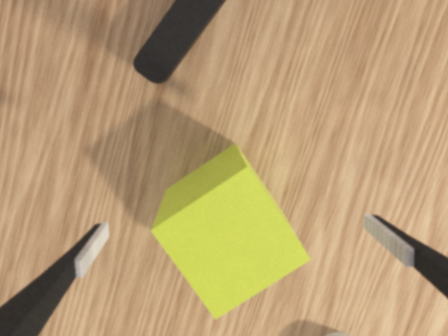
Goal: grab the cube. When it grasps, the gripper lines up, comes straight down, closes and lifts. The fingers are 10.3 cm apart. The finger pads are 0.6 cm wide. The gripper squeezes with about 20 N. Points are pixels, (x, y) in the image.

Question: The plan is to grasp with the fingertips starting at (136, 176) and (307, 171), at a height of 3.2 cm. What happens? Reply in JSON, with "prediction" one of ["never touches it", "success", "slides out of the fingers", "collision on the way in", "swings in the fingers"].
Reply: {"prediction": "slides out of the fingers"}
